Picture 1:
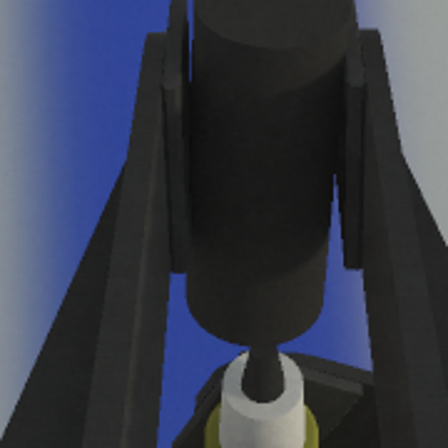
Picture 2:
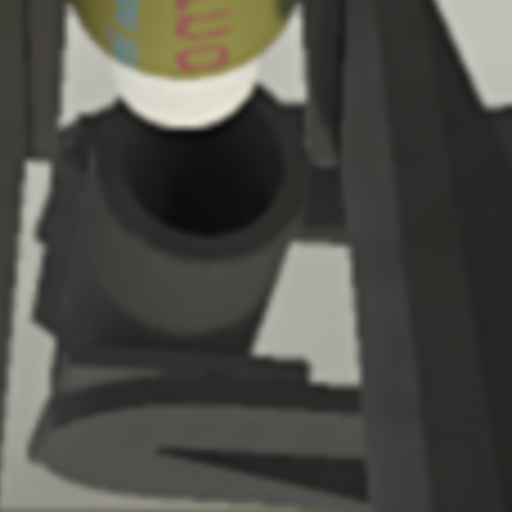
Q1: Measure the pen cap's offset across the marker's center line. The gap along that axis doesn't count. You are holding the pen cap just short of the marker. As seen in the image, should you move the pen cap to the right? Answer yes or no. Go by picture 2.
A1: No

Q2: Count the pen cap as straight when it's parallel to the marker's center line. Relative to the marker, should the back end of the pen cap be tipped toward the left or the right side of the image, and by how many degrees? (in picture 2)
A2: Toward the right side, 7 degrees

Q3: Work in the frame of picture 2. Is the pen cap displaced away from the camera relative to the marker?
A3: Yes

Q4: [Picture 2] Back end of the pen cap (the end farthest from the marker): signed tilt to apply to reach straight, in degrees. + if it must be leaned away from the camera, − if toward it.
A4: 2°
